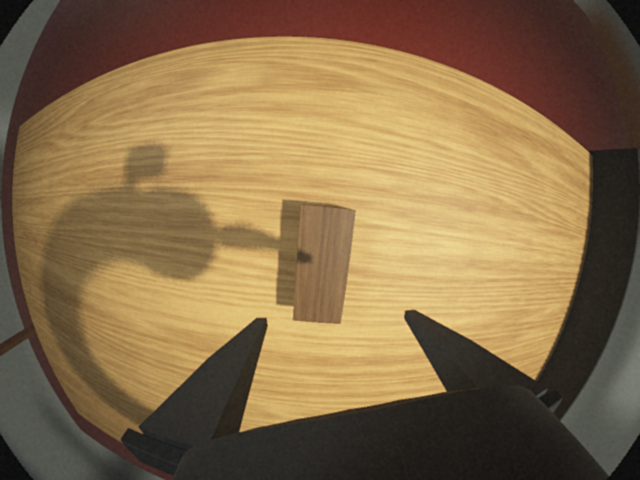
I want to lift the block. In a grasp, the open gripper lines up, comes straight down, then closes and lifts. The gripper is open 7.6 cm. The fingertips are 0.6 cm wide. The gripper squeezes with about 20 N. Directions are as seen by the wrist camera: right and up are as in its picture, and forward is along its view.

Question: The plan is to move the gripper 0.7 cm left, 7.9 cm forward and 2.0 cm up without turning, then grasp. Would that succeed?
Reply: No
